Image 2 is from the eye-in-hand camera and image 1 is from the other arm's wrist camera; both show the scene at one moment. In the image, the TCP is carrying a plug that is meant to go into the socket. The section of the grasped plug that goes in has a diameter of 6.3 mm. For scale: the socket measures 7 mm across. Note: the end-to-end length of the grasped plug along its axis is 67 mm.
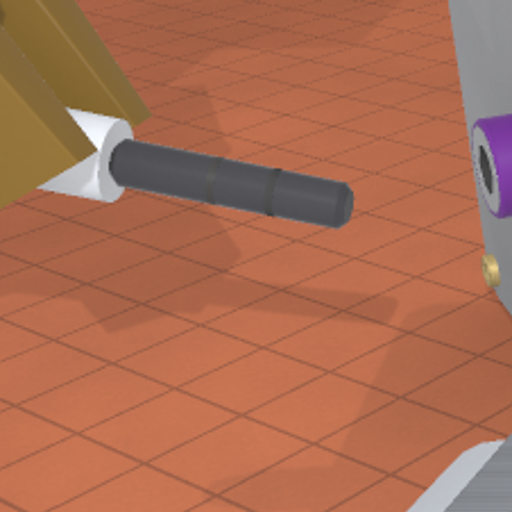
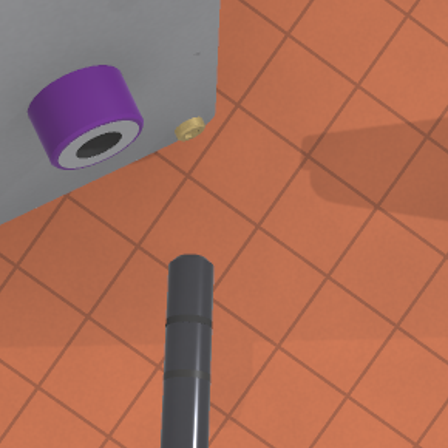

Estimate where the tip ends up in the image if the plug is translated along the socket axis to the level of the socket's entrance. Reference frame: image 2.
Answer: (129, 130)
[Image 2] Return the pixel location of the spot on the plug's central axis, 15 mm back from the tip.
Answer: (187, 364)
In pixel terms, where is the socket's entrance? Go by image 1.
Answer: (486, 169)
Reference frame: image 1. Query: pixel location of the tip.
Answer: (349, 207)
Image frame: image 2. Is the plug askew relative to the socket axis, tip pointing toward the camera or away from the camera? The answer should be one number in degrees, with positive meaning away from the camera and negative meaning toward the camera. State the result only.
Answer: 16
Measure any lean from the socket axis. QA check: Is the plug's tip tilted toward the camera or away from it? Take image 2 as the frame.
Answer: The tip is tilted 16° away from the camera.
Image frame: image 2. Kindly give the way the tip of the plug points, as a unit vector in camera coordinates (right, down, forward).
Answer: [0.03, -0.98, 0.21]
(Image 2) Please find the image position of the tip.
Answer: (191, 260)
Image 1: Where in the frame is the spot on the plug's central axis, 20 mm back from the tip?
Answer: (194, 176)
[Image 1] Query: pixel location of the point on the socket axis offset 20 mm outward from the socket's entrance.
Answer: (340, 196)
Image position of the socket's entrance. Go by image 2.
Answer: (98, 145)
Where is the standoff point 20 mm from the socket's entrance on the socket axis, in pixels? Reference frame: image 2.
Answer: (161, 276)
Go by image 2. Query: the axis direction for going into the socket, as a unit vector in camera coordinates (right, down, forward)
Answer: [-0.43, -0.90, -0.03]
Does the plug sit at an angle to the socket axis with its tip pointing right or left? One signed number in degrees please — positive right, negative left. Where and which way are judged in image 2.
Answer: 26
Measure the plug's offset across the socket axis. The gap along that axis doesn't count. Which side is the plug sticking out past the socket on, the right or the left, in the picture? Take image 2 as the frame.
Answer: right
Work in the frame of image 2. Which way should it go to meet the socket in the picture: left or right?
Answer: Left
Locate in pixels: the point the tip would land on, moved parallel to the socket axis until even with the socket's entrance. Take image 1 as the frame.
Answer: (495, 180)
